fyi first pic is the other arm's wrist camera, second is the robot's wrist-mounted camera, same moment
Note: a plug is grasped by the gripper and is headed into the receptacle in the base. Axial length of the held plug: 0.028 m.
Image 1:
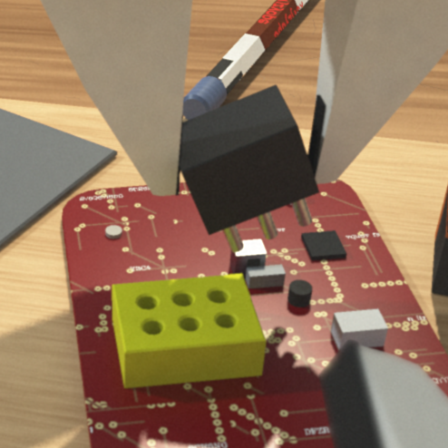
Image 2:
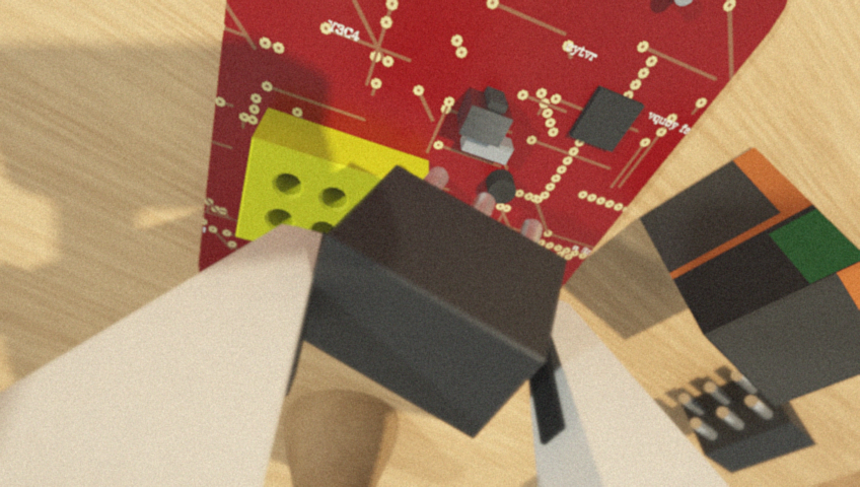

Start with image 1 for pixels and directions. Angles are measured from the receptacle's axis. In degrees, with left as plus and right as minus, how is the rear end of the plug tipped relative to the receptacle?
+20.5°
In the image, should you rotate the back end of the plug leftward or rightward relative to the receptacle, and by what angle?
Rightward, 20.5°
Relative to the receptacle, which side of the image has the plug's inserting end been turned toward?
Right
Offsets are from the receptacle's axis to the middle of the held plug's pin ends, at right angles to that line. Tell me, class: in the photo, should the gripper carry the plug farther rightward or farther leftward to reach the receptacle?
It should carry it farther leftward.
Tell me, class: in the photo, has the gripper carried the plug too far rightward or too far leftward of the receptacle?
It has carried it too far rightward.
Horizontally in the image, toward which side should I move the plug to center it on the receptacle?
The left.
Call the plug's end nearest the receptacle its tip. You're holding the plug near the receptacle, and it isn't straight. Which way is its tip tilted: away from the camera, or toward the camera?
away
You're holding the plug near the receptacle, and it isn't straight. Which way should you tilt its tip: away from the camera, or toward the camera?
toward
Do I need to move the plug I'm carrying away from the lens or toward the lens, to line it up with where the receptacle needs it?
I need to move it toward the lens.
